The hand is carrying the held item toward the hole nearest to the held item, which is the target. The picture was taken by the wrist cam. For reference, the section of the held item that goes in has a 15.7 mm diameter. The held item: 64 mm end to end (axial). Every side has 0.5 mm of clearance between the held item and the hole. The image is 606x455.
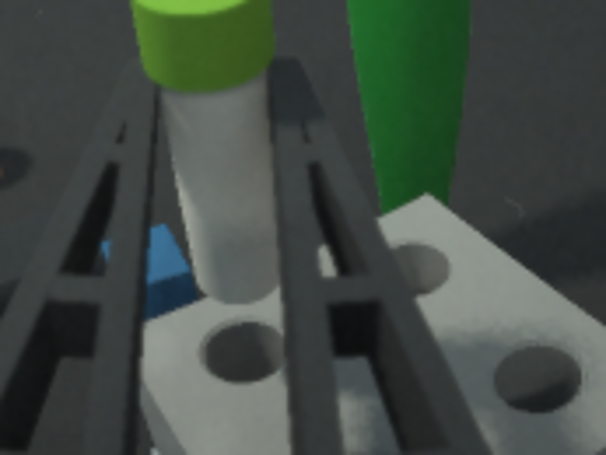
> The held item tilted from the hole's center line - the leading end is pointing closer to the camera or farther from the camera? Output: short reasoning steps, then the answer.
If it were straight, the held item would be seen about 45° from end-on
It's seen about 38° from end-on
Its upper end leans 45 - 38 = 7° closer to the camera, so its leading end points farther from the camera
=> farther
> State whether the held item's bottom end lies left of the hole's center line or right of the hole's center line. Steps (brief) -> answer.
Leading end at (240, 273), hole at (245, 349)
Gap along the axis ≈ 24.7 mm
Pushed straight in, it lands at (254, 356)
Its miss has a component of 8.1 px right
Scale that way ≈ 5.14 px/mm
Offset = 8.1 / 5.14 = 1.6 mm
=> right
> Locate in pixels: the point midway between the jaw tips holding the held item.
(213, 76)
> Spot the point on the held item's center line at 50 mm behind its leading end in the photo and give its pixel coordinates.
(209, 57)
